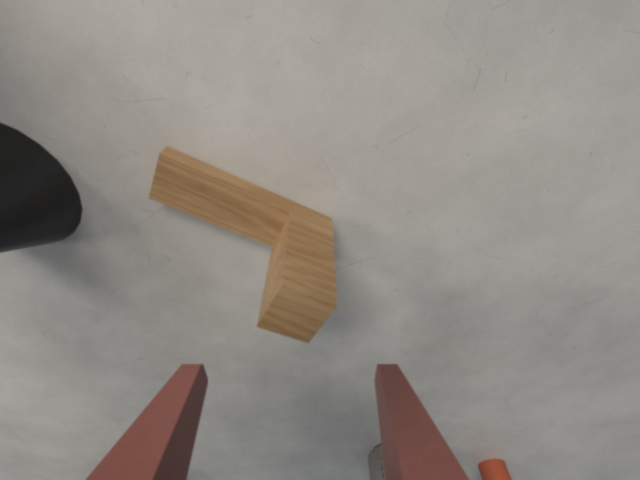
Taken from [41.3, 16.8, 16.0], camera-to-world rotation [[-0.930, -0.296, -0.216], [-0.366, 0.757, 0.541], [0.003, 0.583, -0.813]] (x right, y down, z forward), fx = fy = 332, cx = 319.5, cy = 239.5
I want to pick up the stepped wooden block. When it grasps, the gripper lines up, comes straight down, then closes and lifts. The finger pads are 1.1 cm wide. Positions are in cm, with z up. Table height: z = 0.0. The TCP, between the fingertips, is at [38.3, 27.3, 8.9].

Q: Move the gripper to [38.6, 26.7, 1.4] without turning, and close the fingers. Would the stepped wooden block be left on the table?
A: No.

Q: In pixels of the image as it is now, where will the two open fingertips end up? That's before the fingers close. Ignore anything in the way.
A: [239, 237] and [355, 237]
